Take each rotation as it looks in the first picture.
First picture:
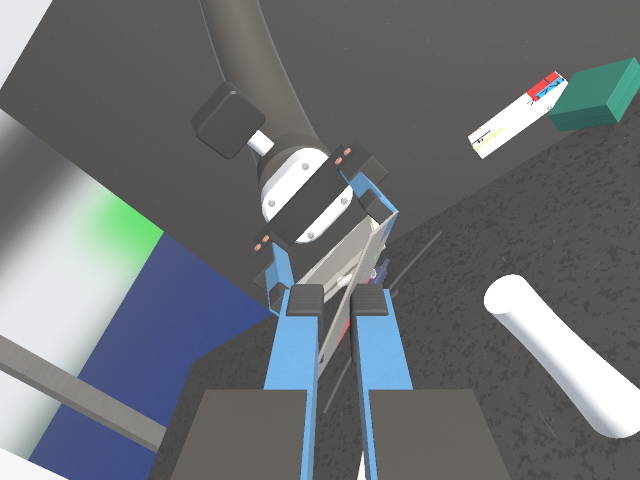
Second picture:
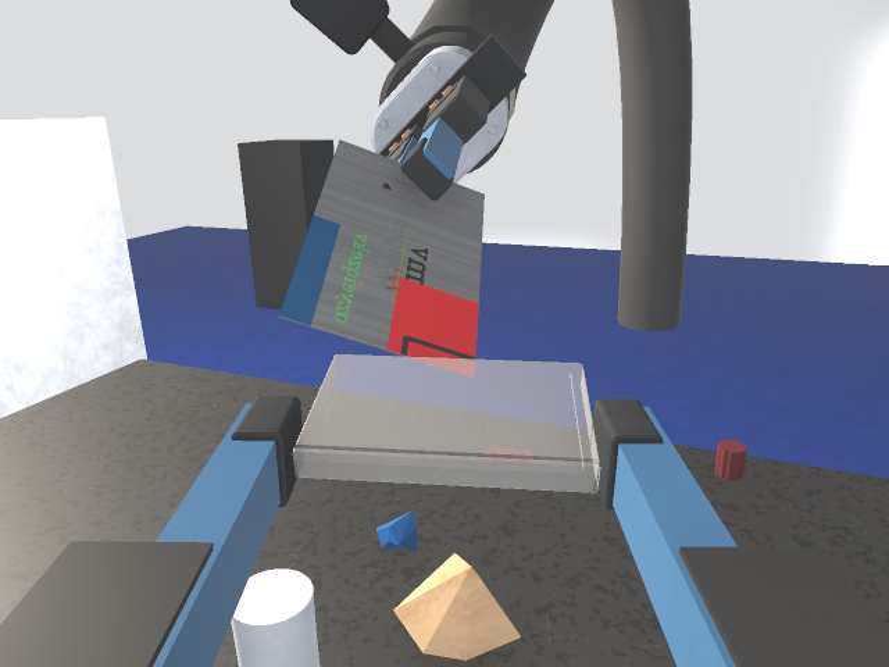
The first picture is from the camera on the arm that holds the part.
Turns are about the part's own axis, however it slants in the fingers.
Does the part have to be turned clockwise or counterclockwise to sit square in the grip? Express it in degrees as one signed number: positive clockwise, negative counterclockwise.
-23
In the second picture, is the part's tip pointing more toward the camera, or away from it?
toward
